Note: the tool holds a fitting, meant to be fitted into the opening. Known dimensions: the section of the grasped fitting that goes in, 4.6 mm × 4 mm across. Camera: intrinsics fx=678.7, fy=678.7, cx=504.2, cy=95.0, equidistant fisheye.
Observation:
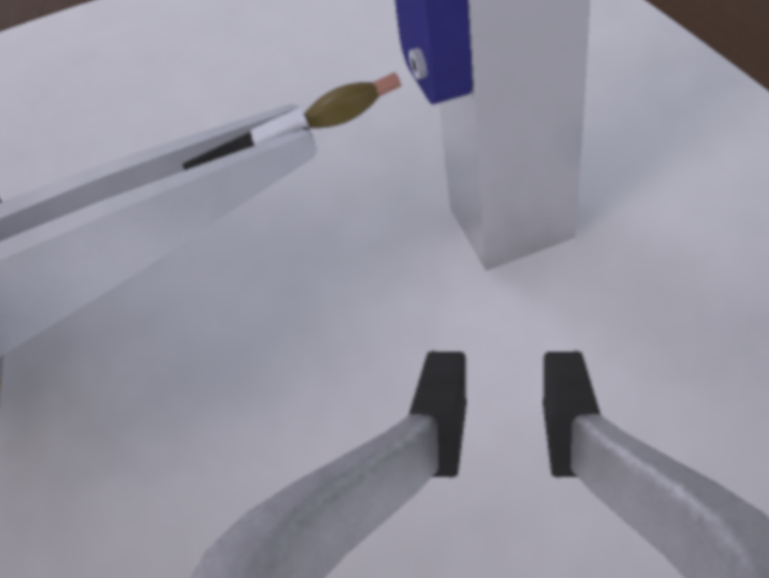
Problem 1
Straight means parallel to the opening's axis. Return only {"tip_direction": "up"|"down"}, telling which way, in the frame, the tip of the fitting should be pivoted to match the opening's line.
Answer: {"tip_direction": "down"}
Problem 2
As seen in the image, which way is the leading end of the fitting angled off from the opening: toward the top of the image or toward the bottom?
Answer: top
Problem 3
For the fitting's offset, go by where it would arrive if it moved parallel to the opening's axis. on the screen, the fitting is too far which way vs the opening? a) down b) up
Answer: a
